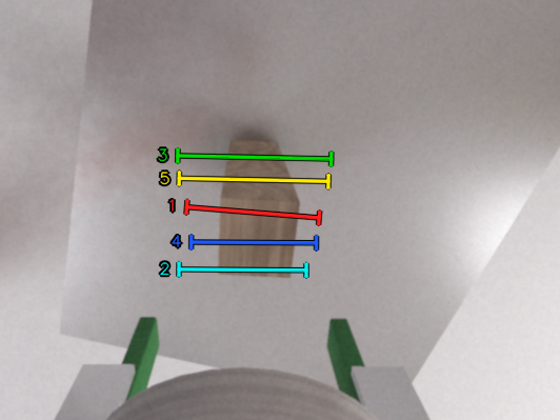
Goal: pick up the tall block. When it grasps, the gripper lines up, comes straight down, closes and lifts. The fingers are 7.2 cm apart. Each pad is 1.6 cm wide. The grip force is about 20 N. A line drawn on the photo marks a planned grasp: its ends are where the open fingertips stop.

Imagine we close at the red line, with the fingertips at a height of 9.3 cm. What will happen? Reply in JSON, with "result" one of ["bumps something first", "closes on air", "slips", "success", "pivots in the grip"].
{"result": "success"}
